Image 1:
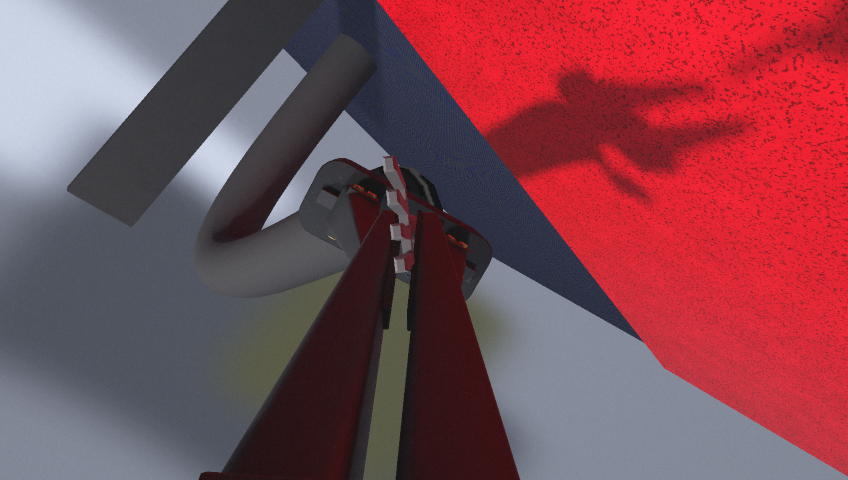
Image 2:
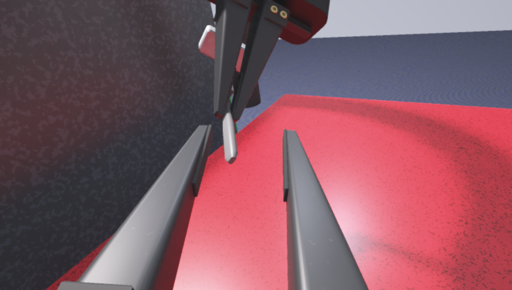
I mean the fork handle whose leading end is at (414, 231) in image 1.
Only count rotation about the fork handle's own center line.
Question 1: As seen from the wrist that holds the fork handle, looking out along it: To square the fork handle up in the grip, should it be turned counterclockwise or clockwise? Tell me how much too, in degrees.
clockwise, 10°

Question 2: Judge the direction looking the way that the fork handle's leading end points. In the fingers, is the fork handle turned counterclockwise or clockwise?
counterclockwise

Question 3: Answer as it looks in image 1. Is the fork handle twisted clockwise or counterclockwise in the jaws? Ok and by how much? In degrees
counterclockwise, 10°

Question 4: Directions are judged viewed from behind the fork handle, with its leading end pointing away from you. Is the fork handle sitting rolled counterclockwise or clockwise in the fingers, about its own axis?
counterclockwise

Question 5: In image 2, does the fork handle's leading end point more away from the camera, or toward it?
toward
